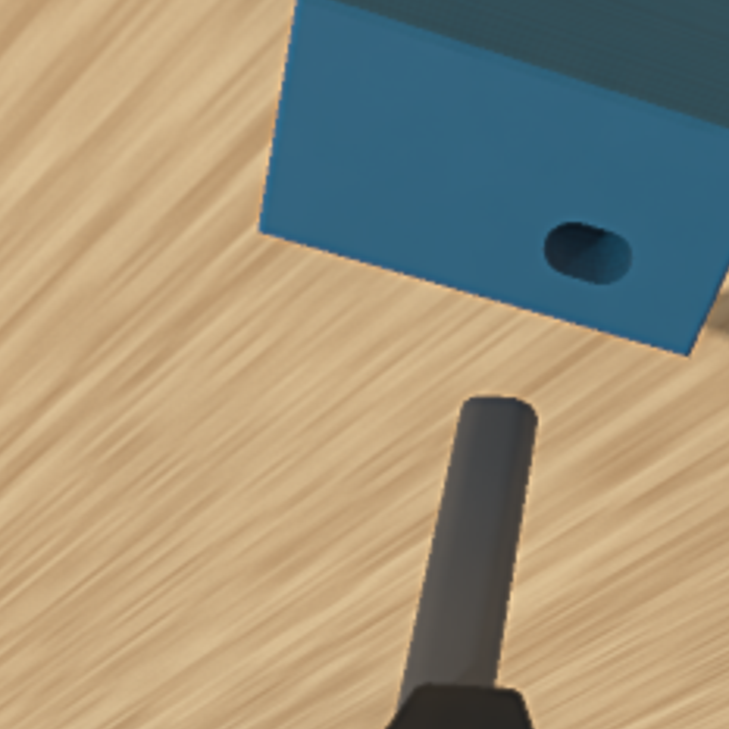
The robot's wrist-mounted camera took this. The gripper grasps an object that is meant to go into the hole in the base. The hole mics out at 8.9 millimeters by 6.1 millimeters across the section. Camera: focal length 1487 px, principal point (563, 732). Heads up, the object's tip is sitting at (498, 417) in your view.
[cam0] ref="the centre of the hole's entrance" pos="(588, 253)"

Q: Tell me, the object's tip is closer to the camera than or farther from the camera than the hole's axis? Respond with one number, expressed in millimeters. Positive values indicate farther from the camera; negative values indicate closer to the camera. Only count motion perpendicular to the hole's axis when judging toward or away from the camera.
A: 21.1

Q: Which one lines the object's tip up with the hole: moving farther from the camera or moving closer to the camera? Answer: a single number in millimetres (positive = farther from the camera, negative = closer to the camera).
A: -21.1

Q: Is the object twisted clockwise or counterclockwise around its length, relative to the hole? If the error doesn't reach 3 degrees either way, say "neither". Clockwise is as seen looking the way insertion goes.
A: Counterclockwise

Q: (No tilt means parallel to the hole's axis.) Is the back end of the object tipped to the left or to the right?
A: left

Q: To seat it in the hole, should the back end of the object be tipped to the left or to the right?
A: right

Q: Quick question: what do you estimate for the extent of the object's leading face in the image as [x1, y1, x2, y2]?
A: [460, 395, 537, 439]

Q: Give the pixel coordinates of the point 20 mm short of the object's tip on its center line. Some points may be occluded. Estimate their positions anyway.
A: (475, 544)

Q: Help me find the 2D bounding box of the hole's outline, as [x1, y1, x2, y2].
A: [543, 221, 632, 284]

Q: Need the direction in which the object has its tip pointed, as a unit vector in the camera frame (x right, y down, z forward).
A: [0.09, -0.77, 0.63]

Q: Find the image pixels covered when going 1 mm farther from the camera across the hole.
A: 9.0

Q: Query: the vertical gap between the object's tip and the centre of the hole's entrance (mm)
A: 0.3

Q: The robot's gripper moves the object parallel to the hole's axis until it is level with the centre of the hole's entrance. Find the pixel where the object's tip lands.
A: (499, 415)

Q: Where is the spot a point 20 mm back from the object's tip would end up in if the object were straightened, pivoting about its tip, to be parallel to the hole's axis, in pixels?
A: (483, 545)
